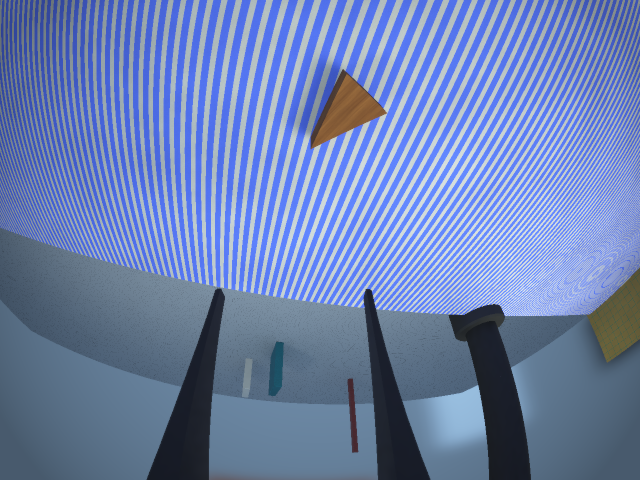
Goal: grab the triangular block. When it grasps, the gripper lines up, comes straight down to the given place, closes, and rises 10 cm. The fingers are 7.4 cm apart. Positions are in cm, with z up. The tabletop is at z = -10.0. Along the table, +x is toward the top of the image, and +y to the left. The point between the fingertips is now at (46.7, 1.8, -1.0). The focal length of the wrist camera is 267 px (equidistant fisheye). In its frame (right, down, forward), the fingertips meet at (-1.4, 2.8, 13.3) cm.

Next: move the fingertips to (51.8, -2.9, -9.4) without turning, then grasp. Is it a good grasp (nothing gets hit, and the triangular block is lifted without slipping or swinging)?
Yes.
